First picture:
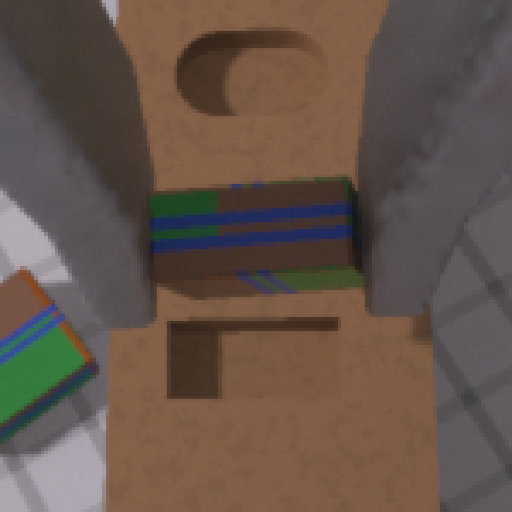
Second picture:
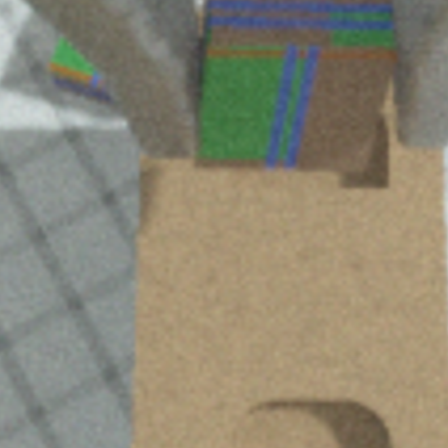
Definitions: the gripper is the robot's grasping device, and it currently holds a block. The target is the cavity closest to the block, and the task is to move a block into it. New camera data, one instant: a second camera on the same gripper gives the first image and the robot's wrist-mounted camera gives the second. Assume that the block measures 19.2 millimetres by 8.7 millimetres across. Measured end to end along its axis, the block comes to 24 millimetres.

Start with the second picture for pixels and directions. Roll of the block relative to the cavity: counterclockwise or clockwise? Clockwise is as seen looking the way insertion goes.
counterclockwise
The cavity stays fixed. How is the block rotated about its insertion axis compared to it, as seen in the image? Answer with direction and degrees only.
counterclockwise 2 degrees
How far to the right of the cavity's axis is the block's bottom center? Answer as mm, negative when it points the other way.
-3.6
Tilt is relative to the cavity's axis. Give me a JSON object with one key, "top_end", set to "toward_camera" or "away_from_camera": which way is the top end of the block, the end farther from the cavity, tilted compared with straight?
{"top_end": "away_from_camera"}
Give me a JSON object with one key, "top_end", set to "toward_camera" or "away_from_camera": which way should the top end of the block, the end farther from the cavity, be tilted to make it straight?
{"top_end": "toward_camera"}
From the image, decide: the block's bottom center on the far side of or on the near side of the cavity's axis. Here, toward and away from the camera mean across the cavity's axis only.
near side
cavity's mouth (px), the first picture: [253, 358]
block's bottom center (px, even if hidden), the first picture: [280, 253]
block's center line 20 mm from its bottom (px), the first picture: [253, 233]
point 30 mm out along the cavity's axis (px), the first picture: [240, 272]
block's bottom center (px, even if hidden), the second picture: [277, 139]
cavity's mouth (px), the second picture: [308, 152]
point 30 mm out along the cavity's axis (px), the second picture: [313, 67]
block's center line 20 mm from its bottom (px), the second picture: [298, 35]
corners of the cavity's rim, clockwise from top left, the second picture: [227, 115], [387, 115], [389, 188], [227, 189]
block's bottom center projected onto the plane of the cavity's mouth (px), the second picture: [277, 192]
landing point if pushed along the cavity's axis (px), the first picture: [285, 314]
